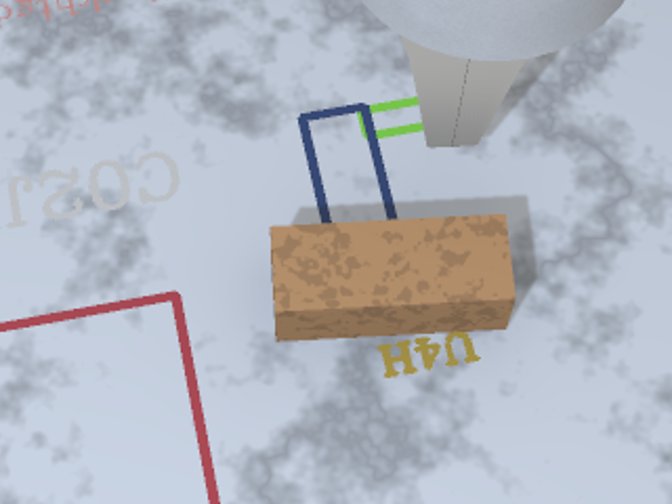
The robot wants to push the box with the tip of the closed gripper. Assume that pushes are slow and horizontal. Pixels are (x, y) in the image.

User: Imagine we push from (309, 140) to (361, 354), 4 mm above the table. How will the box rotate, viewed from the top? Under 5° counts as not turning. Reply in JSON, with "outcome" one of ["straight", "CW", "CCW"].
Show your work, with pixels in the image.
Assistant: In the image, it goes mostly down.
The center of mass is at (389, 278). Projected to the push's height, it's at (388, 287).
The push's line passes left of the center of mass.
Pushing down, left of the center of mass, turns it counterclockwise.
Answer: {"outcome": "CCW"}
